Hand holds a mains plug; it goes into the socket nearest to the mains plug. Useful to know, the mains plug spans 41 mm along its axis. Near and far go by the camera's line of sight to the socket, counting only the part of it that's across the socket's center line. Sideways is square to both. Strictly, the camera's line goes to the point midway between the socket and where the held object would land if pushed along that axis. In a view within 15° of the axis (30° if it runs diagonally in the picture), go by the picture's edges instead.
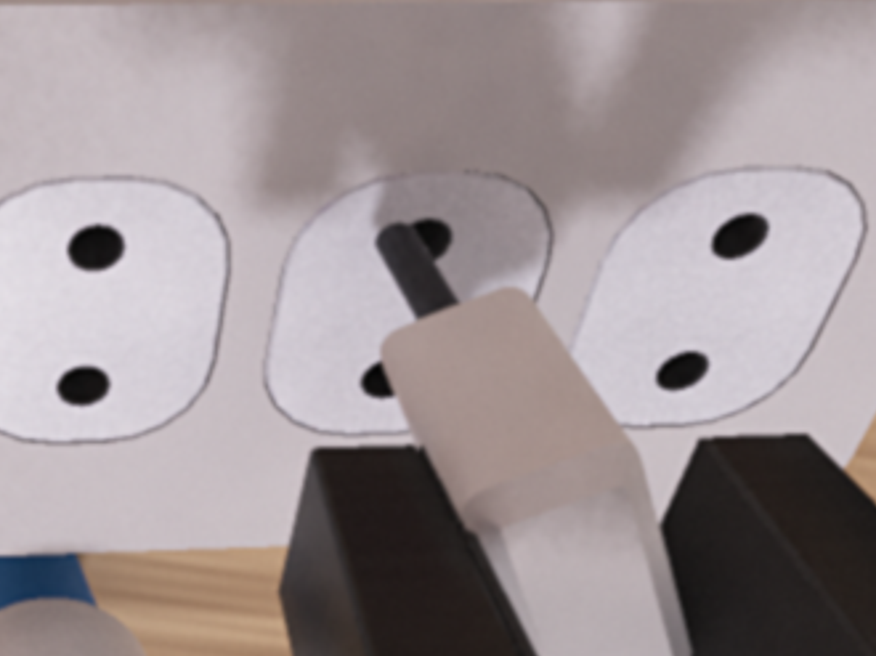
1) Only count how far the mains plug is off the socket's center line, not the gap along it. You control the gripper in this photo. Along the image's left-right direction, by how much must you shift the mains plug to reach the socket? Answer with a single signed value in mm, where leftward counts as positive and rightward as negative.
+1.8 mm
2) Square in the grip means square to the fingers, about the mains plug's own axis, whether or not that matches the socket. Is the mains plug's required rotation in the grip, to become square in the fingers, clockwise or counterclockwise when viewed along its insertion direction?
Clockwise
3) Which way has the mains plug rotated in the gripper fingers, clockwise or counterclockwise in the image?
Counterclockwise
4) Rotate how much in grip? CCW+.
-27°
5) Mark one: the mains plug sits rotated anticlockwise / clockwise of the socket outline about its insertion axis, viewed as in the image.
anticlockwise
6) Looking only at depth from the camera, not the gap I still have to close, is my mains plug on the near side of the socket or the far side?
It's on the near side.
